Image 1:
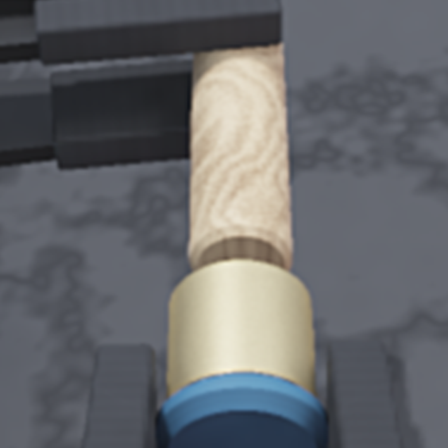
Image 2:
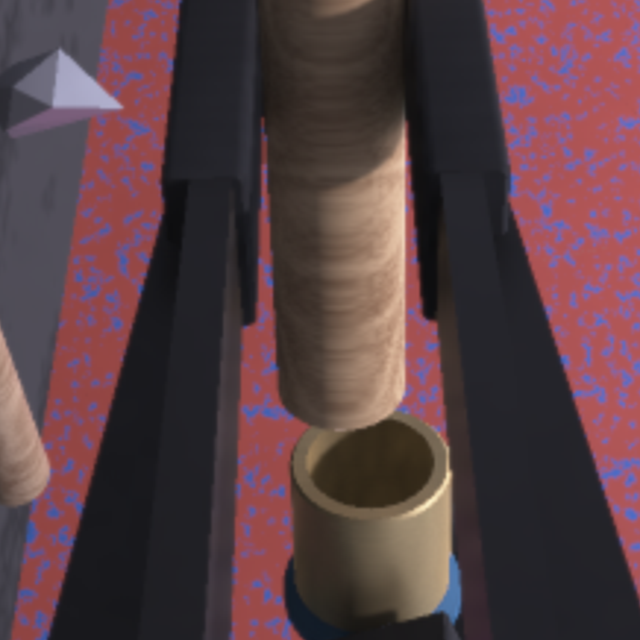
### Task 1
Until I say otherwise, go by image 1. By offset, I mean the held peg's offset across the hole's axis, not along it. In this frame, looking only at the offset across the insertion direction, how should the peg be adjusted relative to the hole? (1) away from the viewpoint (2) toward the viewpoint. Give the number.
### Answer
2
